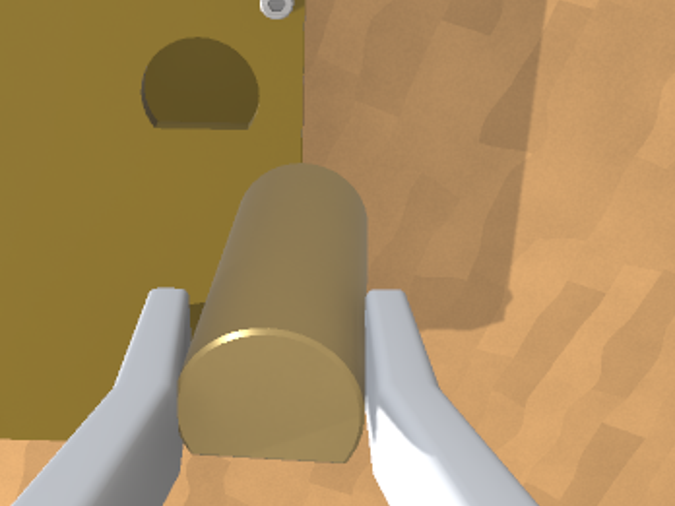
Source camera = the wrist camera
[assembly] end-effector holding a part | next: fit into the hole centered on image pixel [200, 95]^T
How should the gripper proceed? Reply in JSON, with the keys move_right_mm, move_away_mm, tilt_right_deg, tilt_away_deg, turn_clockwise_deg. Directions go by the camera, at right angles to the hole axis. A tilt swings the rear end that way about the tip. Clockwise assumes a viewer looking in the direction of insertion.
{"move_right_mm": -23.4, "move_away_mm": -4.8, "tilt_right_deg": 4, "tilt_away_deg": 4, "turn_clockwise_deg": 0}
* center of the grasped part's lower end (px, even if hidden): x=302, y=224
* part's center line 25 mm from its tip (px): x=291, y=284
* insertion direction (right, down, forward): [0.02, -0.47, 0.88]
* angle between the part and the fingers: 9°
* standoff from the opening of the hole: 42.8 mm
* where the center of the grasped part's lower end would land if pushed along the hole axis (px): x=305, y=135
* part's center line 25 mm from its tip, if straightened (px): x=300, y=296
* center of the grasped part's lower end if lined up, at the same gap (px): x=173, y=177
